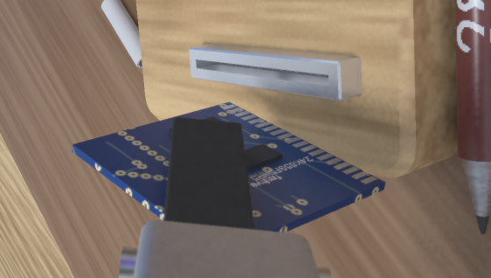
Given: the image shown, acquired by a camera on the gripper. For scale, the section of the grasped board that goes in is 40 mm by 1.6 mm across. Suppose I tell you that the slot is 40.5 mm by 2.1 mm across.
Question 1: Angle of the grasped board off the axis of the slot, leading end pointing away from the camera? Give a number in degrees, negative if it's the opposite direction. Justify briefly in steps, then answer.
Leading end at [299, 141]
30 mm back along its center line: [182, 180]
If it were straight, that would be at [177, 178]
The difference has a component of 4.8 px towards the camera
At about 3.16 px/mm, that's 4.8 / 3.16 = 1.5 mm
Its rear end leans asin(1.5 / 30) = 3° that way, so its leading end points away from the camera
Final answer: 3

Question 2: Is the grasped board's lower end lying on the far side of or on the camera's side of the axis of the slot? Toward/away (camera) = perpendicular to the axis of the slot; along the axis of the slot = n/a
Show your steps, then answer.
Leading end at [299, 141], slot at [255, 71]
Gap along the axis ≈ 2.7 mm
Pushed straight in, it lands at [309, 138]
Its miss has a component of 34.3 px towards the camera
Scale that way ≈ 3.34 px/mm
Offset = 34.3 / 3.34 = 10.3 mm
Final answer: Camera's side

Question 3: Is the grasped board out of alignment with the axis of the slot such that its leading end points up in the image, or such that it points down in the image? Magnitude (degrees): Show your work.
Leading end at [299, 141]
30 mm back along its center line: [182, 180]
If it were straight, that would be at [177, 178]
The difference has a component of 2.6 px down in the image
At about 5.76 px/mm, that's 2.6 / 5.76 = 0.5 mm
Its rear end leans asin(0.5 / 30) = 1° that way, so its leading end points up in the image
Final answer: 1° up

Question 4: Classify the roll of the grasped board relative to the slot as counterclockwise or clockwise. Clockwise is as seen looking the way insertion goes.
Clockwise

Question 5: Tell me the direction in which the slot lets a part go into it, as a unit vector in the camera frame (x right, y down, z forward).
[0.84, -0.19, 0.51]

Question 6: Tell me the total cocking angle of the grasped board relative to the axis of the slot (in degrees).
3
